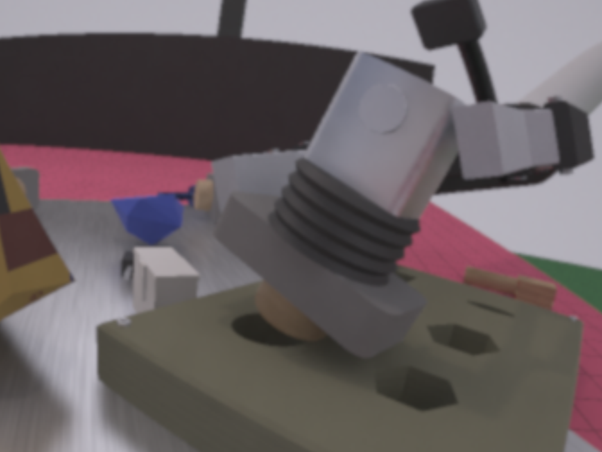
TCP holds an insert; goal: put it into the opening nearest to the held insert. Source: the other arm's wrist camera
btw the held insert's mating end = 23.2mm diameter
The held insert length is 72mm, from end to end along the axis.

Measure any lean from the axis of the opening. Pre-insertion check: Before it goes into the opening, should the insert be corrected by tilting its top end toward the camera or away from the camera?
Its top end should be tilted 6° away from the camera.
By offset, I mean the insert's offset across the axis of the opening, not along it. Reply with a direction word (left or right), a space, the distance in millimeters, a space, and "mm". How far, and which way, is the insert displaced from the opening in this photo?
right 4.7 mm
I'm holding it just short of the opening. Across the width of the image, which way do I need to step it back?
To the left.
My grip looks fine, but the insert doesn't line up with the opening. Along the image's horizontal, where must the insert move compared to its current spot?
To the left of it.
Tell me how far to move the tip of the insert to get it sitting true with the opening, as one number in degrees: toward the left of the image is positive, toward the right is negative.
-19°
